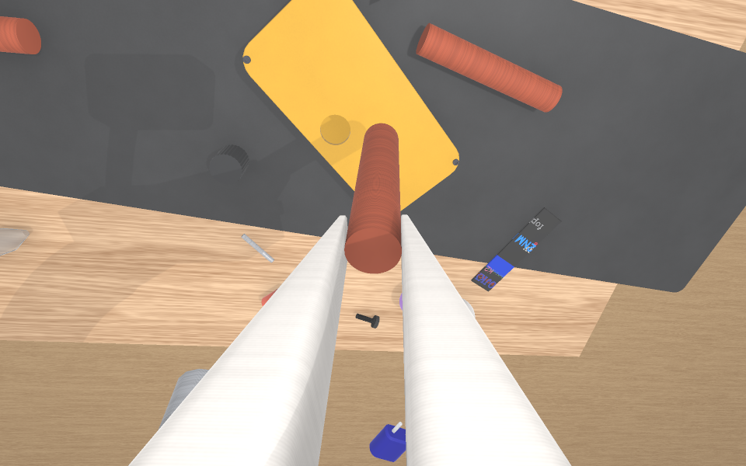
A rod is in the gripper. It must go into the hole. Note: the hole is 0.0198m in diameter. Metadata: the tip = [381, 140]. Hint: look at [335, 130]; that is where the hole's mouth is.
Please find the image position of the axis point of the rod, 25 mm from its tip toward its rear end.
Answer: [379, 158]
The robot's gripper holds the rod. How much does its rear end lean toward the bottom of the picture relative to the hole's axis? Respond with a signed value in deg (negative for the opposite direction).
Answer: +6
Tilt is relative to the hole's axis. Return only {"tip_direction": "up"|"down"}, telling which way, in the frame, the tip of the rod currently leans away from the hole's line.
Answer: {"tip_direction": "up"}
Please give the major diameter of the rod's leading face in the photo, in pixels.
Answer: 35 px
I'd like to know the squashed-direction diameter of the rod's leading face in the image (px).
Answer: 33 px
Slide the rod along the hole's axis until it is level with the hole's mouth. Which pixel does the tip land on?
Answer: [375, 124]
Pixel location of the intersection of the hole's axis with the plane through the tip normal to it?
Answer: [334, 146]
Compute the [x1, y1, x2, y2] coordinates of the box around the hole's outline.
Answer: [320, 114, 350, 145]
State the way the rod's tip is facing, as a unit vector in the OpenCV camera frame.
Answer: [0.04, -0.57, 0.82]
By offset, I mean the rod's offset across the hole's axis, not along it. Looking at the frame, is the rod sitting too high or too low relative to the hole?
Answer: Too high
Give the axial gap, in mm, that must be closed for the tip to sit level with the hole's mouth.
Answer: Can't tell exactly from nearly end-on: probably 25 to 51 mm. A look from the side would help.
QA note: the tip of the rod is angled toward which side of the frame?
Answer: Right
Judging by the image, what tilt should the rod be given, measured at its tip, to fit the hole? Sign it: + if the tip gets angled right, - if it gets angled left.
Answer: -7°
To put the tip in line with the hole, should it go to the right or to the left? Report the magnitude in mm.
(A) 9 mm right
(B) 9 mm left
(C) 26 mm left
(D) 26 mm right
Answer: C
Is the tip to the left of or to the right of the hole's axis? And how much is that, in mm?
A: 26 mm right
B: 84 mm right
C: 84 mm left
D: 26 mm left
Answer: A
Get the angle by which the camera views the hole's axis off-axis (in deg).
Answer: 14 degrees
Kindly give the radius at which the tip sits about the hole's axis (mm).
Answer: 26 mm
